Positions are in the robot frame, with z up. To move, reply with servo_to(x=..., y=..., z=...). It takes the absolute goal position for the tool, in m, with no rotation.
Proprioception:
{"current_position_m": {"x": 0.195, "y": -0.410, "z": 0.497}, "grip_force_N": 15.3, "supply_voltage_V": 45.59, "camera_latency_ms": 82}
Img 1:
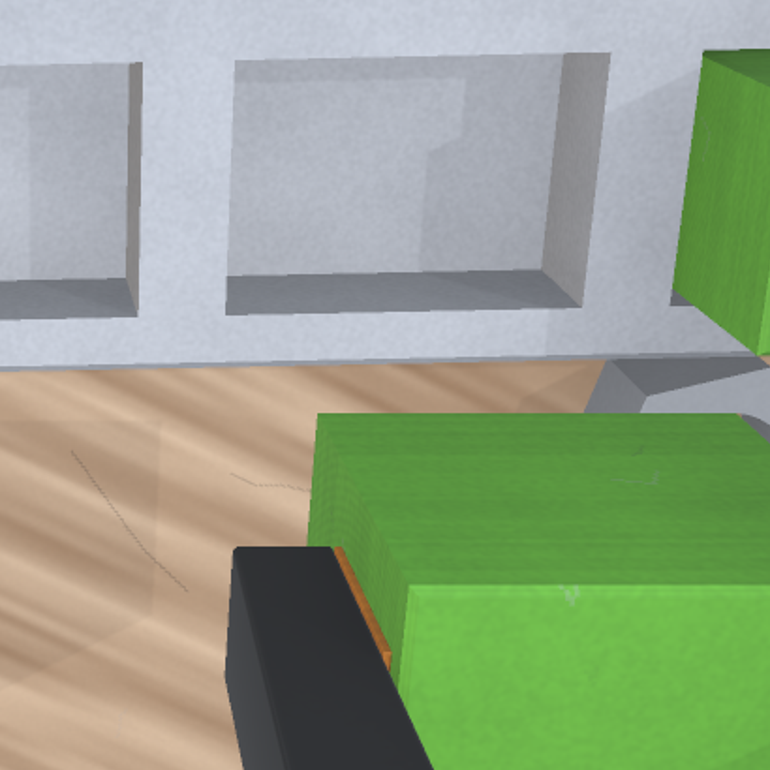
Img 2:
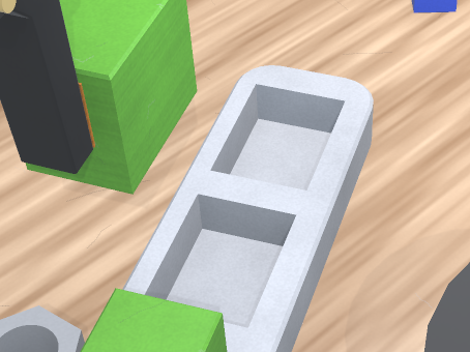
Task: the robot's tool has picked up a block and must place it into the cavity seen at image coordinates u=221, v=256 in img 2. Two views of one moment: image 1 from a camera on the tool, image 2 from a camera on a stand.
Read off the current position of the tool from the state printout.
{"x": 0.195, "y": -0.410, "z": 0.497}
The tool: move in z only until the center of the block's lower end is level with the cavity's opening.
servo_to(x=0.195, y=-0.410, z=0.457)
